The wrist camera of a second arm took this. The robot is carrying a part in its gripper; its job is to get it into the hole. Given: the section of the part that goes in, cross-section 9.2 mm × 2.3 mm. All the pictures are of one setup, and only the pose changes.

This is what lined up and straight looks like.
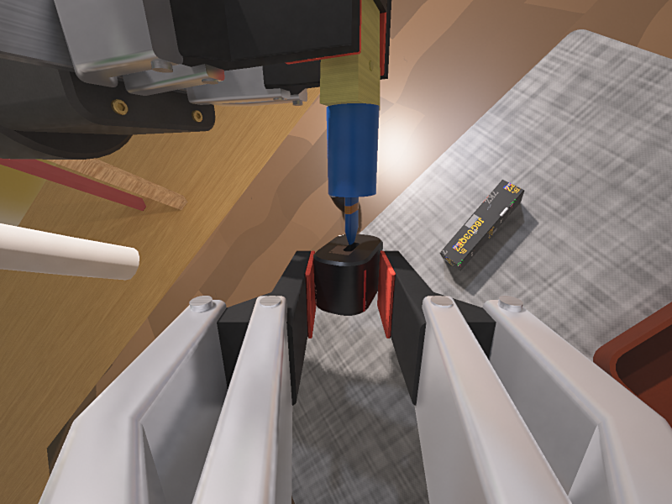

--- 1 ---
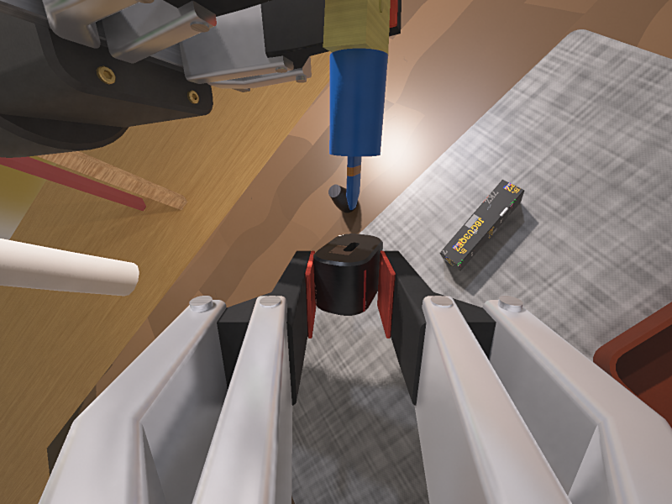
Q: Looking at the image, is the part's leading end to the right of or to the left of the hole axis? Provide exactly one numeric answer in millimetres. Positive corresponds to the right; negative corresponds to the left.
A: 0
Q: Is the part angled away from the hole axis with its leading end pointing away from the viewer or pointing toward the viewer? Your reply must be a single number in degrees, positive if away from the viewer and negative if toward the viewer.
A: +4
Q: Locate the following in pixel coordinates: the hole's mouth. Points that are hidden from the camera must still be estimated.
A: [351, 246]
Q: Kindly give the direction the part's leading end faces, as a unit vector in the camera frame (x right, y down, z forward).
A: [-0.01, 0.91, 0.41]
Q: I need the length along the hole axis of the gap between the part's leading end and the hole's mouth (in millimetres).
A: 14

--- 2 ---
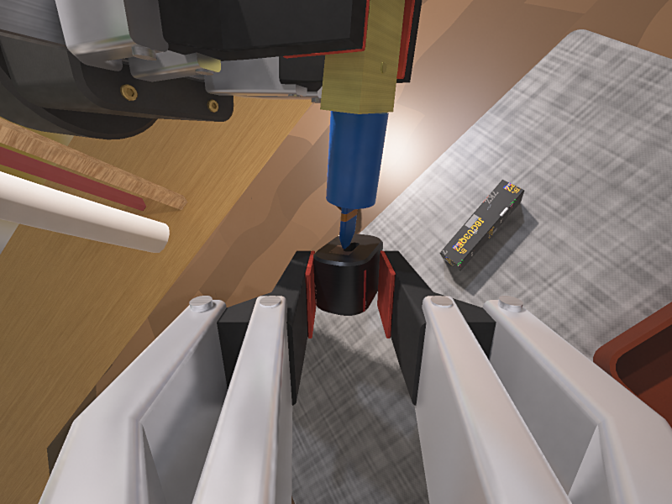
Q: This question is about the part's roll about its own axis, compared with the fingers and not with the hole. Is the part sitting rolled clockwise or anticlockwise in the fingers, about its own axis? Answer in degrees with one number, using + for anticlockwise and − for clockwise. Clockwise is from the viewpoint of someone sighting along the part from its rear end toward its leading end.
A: +1
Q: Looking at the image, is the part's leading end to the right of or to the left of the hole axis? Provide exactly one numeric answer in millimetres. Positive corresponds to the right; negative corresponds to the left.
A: -2
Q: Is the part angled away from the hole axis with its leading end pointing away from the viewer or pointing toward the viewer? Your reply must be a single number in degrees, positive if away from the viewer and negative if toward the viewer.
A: +10
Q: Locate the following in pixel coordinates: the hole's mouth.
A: [351, 246]
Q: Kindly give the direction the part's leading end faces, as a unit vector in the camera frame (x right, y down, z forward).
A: [-0.07, 0.86, 0.51]
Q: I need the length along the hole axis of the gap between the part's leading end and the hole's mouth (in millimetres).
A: 0

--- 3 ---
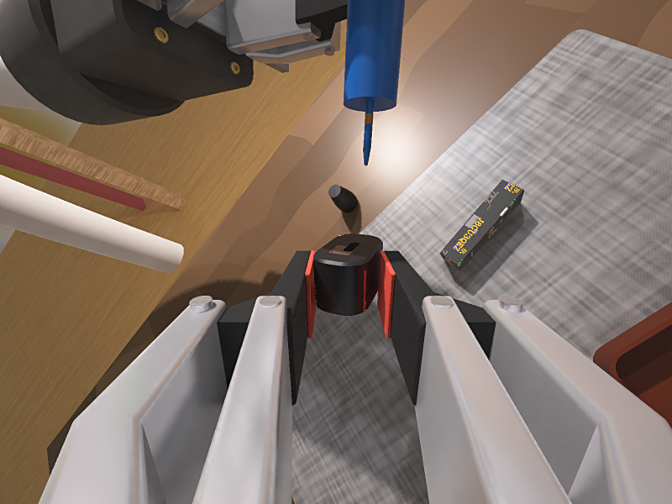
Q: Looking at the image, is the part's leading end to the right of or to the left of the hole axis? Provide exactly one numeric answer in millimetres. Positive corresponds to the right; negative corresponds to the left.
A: +4
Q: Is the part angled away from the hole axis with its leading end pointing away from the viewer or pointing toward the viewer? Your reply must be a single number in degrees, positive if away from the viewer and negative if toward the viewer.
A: -7
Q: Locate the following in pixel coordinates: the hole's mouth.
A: [351, 246]
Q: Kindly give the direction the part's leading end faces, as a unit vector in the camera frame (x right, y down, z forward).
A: [-0.04, 0.97, 0.23]
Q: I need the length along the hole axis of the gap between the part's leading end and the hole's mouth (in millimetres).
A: 29

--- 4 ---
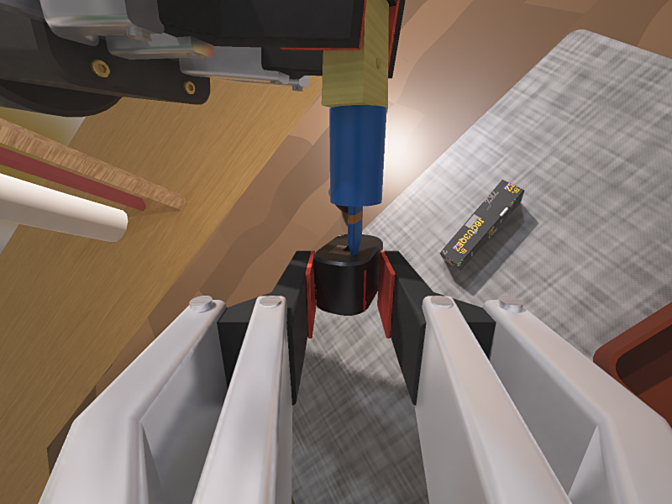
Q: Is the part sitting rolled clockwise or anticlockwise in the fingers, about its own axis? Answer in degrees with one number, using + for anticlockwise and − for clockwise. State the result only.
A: 0
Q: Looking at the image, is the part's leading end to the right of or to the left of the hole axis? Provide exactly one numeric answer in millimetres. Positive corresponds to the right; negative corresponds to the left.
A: +1
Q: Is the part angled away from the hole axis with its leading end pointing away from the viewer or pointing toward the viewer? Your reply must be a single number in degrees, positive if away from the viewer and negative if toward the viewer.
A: 0
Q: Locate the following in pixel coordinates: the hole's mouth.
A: [351, 246]
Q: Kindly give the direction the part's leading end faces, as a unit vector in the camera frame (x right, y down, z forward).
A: [0.00, 0.93, 0.35]
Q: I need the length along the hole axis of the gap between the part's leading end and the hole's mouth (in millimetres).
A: 0

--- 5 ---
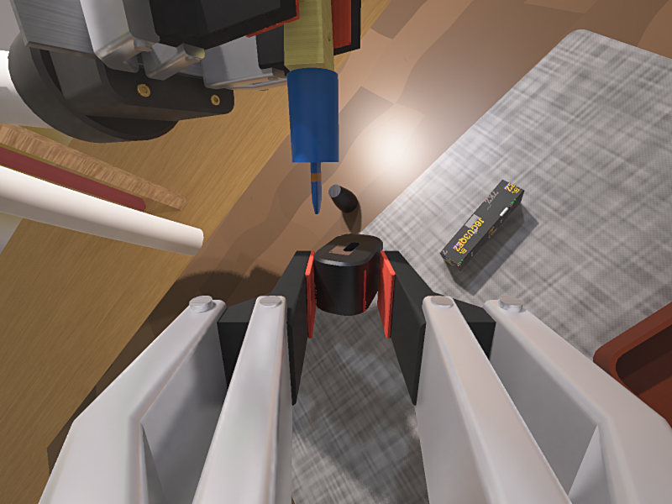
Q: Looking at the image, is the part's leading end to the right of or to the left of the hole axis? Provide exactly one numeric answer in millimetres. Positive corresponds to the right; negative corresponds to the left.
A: -12
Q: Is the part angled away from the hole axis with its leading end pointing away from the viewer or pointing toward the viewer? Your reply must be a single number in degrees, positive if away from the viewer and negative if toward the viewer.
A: -2
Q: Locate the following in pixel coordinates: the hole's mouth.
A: [351, 246]
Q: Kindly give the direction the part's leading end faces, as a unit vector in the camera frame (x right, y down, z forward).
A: [0.01, 0.95, 0.31]
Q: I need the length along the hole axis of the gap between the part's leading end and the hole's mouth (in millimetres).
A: 12

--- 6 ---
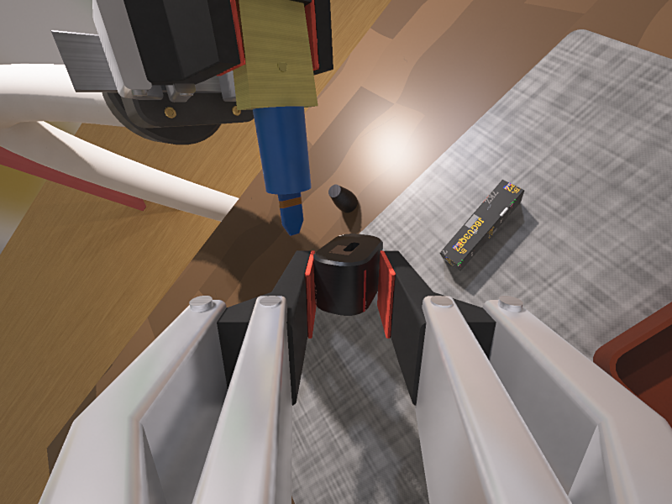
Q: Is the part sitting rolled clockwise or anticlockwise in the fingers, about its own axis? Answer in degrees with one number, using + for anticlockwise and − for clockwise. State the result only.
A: 0
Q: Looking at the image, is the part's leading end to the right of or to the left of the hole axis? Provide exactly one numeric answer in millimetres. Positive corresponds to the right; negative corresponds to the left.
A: -21
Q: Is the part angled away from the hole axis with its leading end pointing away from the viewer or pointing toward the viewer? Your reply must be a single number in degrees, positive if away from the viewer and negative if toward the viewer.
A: +5
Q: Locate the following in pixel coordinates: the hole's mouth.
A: [351, 246]
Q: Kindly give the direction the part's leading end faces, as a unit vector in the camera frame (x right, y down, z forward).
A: [0.05, 0.90, 0.43]
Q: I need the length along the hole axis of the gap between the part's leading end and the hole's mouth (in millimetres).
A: 2

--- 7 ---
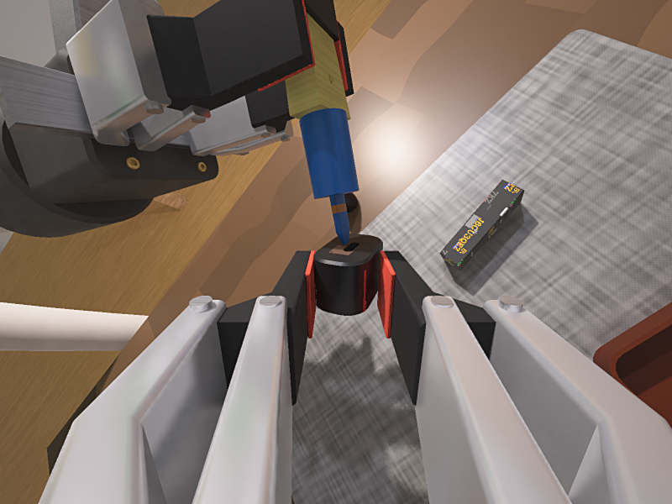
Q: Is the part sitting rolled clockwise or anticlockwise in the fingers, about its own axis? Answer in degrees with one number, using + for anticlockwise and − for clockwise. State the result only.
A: 0
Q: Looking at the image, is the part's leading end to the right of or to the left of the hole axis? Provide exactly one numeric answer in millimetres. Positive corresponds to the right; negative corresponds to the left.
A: -2
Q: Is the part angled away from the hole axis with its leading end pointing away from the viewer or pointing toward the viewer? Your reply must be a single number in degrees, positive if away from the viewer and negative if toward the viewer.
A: -11
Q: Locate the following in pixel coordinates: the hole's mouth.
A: [351, 246]
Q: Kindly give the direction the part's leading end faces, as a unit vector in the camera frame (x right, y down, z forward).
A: [0.18, 0.97, 0.16]
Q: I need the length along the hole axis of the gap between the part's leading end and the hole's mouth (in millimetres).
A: 1
